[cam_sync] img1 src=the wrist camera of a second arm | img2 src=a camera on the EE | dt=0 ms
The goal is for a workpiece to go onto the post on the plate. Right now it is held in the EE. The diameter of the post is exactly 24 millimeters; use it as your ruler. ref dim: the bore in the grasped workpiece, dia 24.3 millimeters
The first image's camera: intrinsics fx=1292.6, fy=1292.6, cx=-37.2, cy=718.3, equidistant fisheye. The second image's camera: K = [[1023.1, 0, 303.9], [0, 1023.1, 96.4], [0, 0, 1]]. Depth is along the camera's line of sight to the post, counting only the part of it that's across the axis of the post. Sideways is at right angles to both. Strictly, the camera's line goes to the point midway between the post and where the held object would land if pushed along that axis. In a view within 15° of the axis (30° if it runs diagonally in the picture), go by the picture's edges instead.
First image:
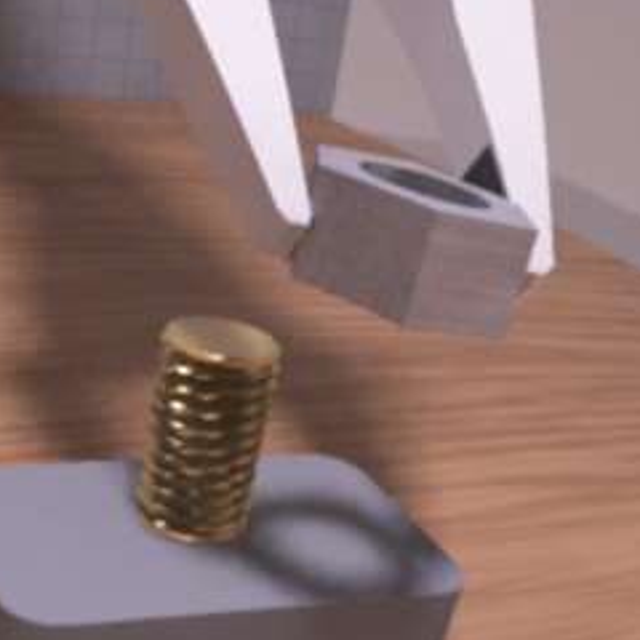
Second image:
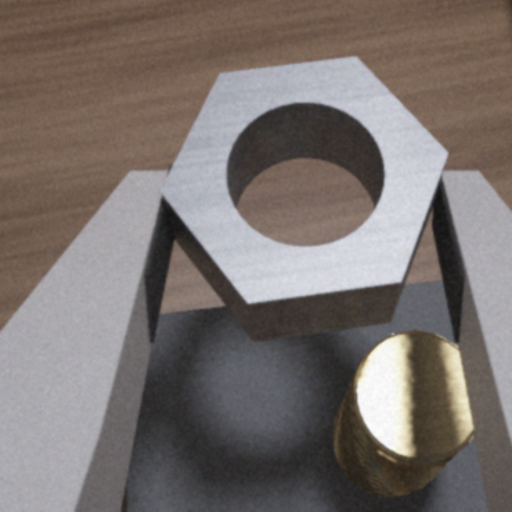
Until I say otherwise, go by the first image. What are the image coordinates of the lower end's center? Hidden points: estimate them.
[394, 291]

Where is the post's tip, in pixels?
[223, 337]

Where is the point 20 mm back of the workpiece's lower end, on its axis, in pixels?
[424, 186]

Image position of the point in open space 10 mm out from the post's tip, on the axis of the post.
[232, 289]

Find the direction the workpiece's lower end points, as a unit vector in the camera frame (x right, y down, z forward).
[-0.15, 0.79, 0.60]

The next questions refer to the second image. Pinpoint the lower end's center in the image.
[305, 222]

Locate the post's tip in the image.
[418, 393]

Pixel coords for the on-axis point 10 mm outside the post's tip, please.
[428, 379]

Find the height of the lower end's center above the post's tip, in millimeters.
20.5 mm

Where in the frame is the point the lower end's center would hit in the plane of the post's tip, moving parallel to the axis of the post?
[297, 265]

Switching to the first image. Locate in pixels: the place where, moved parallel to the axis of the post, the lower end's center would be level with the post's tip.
[370, 393]

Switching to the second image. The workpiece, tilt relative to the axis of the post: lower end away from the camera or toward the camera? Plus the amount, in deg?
away, 2°

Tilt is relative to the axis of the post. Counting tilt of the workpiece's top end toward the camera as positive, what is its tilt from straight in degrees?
2°

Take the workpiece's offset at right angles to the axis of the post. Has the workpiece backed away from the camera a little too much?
Yes

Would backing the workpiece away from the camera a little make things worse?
Yes

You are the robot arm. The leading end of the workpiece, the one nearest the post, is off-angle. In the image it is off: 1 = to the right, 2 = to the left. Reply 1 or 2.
1

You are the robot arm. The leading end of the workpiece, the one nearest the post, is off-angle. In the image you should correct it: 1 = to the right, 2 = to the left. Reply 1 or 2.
2

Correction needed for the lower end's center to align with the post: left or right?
right

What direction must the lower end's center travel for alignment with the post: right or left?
right

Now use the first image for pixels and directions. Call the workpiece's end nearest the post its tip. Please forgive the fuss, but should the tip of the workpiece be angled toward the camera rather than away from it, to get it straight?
No
